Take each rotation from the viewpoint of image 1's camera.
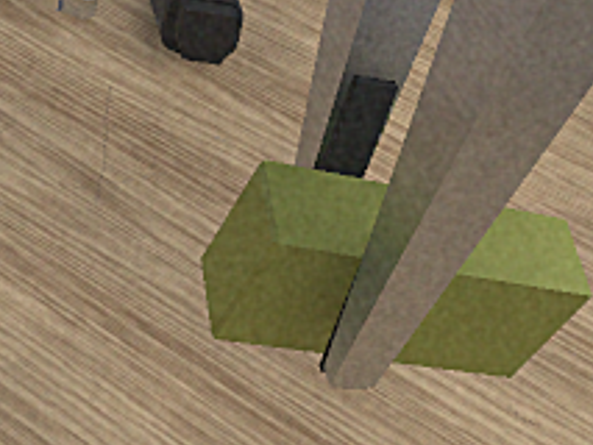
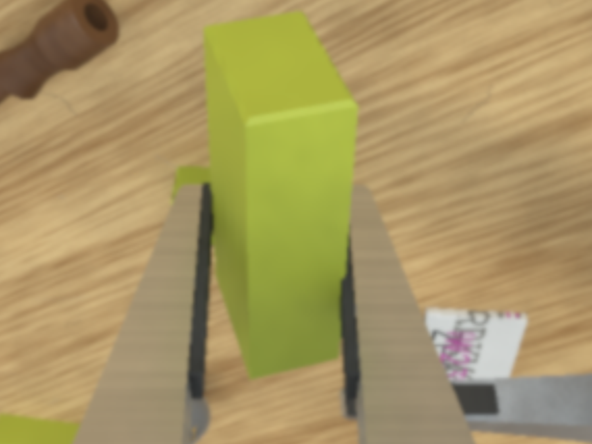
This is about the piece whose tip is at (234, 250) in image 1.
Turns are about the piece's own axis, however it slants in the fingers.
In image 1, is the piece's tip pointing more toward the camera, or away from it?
Toward

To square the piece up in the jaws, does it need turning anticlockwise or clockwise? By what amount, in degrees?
Anticlockwise, 16.4 degrees

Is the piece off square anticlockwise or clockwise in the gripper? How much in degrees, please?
Clockwise, 16.4 degrees
